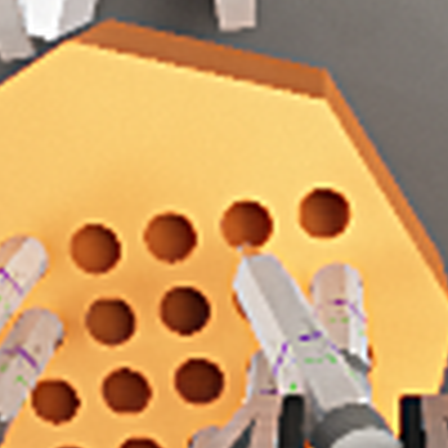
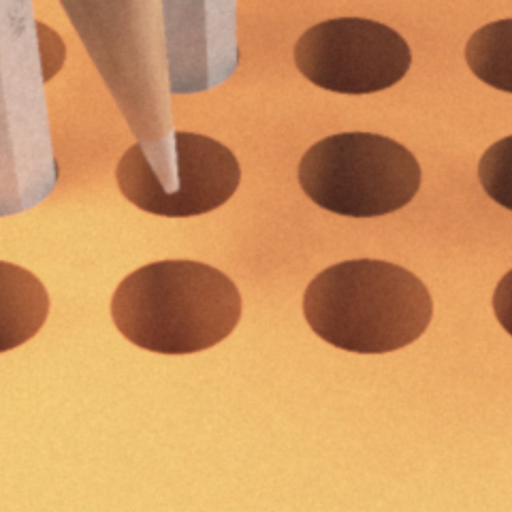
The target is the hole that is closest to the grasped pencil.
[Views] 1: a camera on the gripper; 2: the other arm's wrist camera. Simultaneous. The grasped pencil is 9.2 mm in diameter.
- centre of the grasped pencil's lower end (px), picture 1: [243, 245]
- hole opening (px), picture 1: [246, 225]
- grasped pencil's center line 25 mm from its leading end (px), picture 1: [266, 288]
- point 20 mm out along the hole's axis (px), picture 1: [239, 256]
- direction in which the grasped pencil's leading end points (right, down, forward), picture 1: [-0.22, -0.23, 0.95]
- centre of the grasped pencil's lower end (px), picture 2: [171, 188]
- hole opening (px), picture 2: [176, 306]
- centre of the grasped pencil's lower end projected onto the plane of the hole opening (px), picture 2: [178, 296]
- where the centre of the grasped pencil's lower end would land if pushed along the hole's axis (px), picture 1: [246, 231]
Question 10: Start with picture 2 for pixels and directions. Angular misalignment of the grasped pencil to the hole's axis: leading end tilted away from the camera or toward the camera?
toward
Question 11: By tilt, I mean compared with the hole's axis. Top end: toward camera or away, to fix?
toward
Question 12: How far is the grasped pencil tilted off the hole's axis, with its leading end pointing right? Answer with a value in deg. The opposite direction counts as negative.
11.4
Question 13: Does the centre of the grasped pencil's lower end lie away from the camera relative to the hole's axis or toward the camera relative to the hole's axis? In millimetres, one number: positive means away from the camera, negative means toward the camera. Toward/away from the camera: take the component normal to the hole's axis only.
1.0
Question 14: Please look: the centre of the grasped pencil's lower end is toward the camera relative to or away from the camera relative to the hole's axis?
away
